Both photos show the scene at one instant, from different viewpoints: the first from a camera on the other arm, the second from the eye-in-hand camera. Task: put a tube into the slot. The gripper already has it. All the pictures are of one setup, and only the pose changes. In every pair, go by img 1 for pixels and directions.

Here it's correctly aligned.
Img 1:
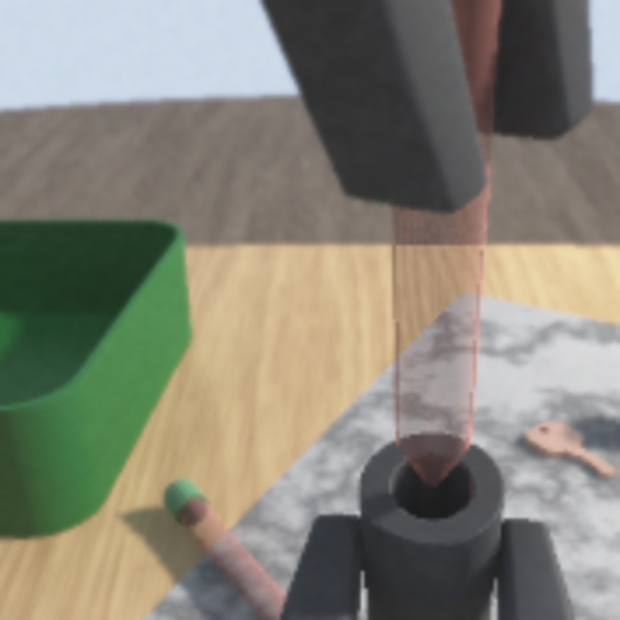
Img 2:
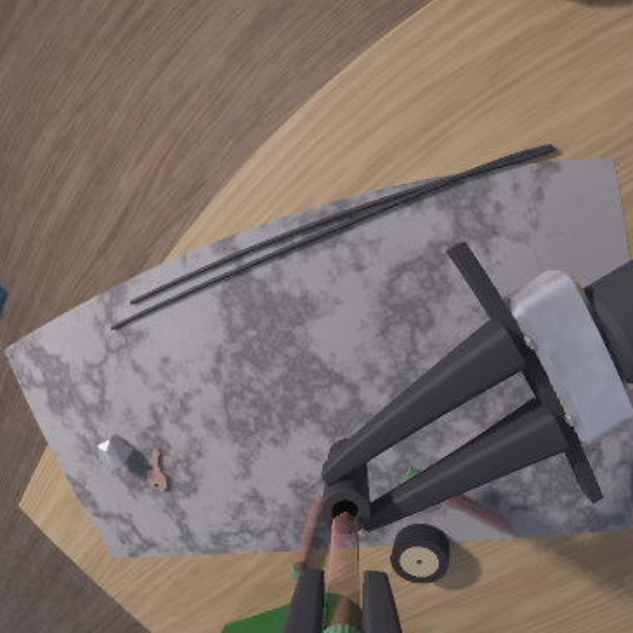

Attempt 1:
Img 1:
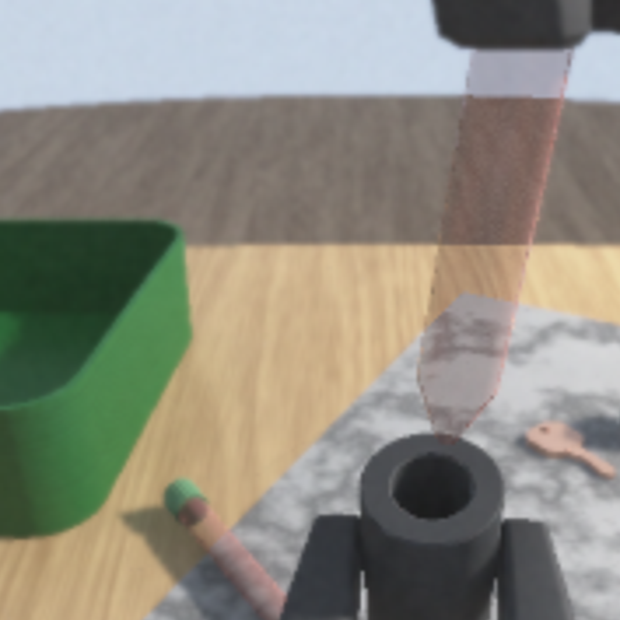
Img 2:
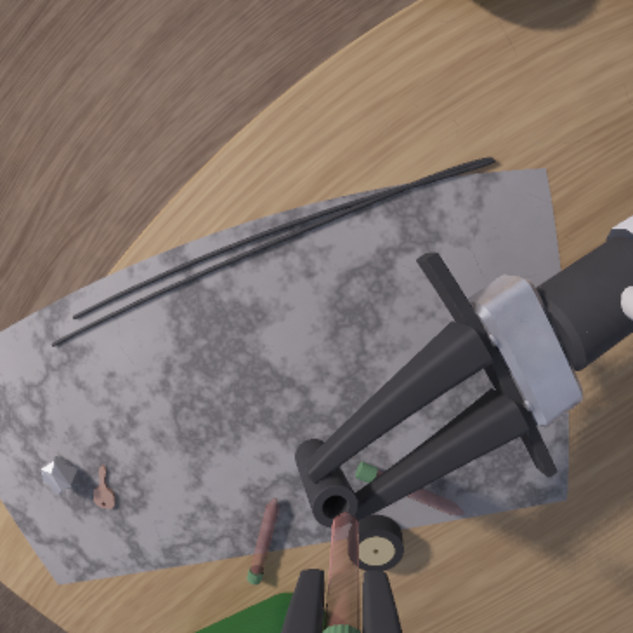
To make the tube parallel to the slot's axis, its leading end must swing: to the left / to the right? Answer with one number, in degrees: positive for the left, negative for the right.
-7
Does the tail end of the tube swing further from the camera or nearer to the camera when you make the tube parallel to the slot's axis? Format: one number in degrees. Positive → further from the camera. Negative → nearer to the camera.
-10
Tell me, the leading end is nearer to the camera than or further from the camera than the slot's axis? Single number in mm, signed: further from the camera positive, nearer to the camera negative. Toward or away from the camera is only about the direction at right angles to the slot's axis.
-3.0
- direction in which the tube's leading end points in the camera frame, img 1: [-0.14, 0.79, 0.60]
